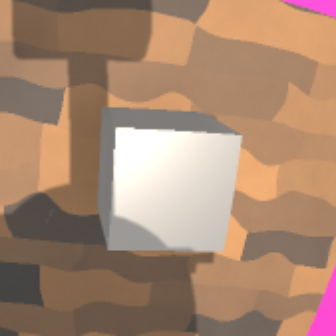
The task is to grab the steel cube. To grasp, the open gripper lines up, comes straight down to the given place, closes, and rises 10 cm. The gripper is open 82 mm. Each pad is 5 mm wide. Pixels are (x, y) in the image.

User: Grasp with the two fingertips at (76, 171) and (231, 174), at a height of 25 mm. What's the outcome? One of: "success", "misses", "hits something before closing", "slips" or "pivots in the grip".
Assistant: success
